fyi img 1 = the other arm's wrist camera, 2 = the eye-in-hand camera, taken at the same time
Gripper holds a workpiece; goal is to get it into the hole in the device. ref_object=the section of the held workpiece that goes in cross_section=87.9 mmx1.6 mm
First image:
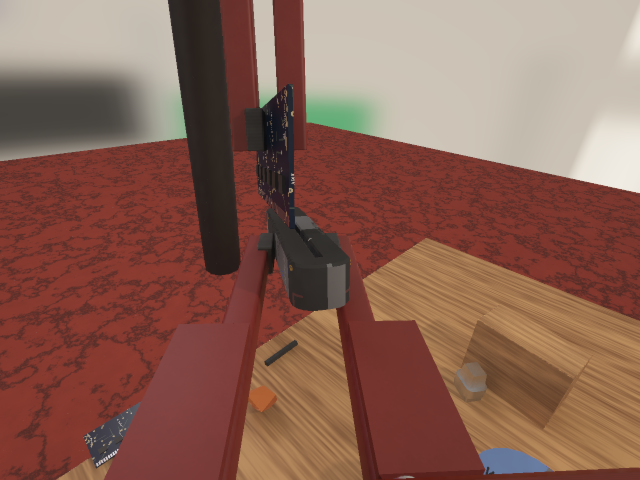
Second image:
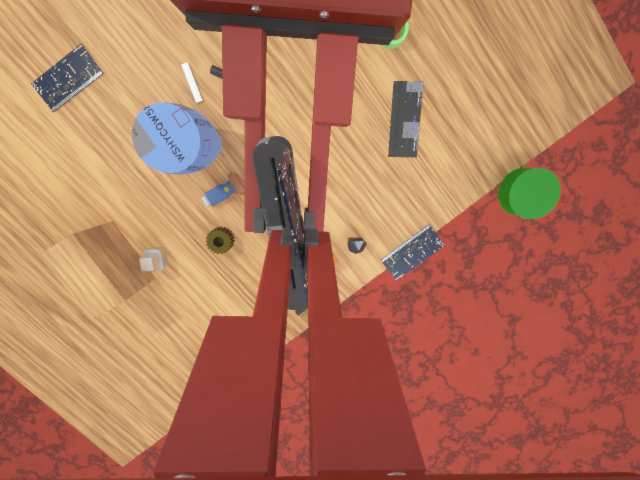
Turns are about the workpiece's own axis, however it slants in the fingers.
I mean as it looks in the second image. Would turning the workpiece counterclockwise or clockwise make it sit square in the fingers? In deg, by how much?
clockwise, 12.3°
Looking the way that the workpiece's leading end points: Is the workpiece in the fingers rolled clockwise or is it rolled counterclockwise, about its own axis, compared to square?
counterclockwise
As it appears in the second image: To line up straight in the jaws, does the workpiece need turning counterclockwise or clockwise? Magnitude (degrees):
clockwise, 12.3°
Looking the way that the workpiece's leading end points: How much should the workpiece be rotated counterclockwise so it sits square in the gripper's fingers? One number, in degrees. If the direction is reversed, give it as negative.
-12.3
